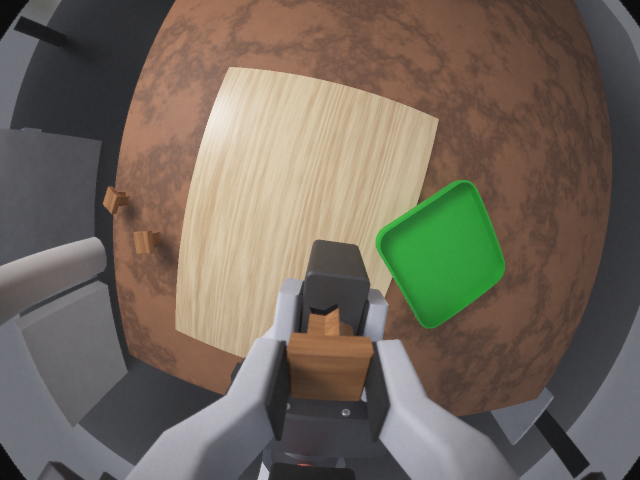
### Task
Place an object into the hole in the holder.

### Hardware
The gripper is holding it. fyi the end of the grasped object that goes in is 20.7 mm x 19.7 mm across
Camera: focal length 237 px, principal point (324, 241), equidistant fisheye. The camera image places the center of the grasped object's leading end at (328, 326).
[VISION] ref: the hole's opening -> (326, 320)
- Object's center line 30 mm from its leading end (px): (327, 376)
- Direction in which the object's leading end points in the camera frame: [0.03, -0.31, 0.95]
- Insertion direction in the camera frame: [0.03, -0.31, 0.95]
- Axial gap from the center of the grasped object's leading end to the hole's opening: 7 mm
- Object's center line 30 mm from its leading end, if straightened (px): (327, 376)
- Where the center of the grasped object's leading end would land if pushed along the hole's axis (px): (329, 317)
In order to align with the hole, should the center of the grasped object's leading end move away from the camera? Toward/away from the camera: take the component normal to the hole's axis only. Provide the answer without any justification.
Yes
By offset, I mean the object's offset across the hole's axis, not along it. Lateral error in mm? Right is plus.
1 mm
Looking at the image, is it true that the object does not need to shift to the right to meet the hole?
Yes
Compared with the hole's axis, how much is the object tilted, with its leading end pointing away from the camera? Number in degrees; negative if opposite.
0
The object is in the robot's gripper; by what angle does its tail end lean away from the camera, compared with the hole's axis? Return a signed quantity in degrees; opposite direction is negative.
0
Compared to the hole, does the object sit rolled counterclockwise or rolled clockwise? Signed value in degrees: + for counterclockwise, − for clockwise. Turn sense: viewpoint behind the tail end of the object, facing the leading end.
4
